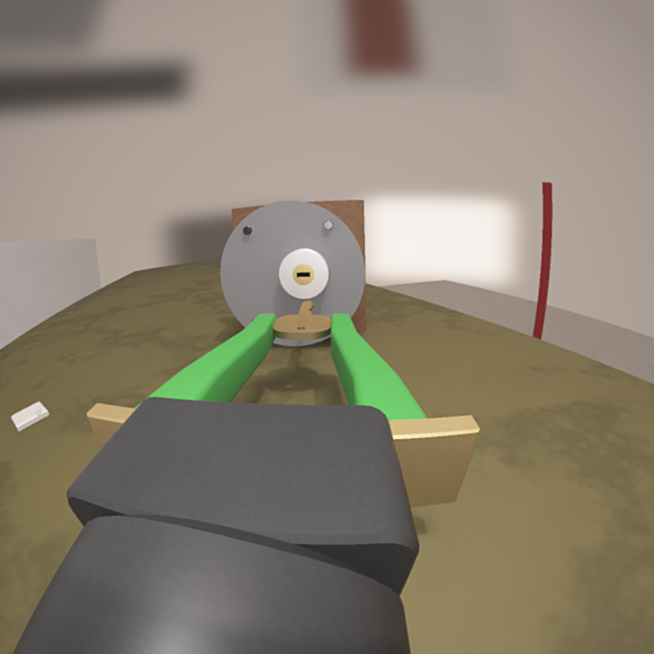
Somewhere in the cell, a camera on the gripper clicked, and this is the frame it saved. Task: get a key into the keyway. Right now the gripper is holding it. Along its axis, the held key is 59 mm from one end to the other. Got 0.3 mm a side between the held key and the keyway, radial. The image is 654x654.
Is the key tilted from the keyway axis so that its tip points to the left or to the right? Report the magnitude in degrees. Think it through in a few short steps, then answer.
Tip at (309, 302)
50 mm back along its center line: (301, 329)
If it were straight, that would be at (295, 326)
The difference has a component of 6.0 px to the right
At about 2.07 px/mm, that's 6.0 / 2.07 = 2.9 mm
Its rear end leans asin(2.9 / 50) = 3° that way, so its tip points to the left
So: 3 deg left

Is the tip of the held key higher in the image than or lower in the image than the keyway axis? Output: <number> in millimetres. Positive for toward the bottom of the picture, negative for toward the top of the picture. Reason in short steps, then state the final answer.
Tip at (309, 302), keyway at (303, 274)
Gap along the axis ≈ 1.3 mm
Pushed straight in, it lands at (309, 302)
Its miss has a component of 27.5 px toward the bottom of the picture
Scale that way ≈ 1.57 px/mm
Offset = 27.5 / 1.57 = 17.5 mm
So: +17.5

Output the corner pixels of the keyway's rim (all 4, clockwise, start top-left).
(296, 272), (310, 271), (310, 276), (296, 277)

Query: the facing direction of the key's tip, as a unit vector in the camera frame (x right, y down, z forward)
[0.00, -0.32, 0.95]
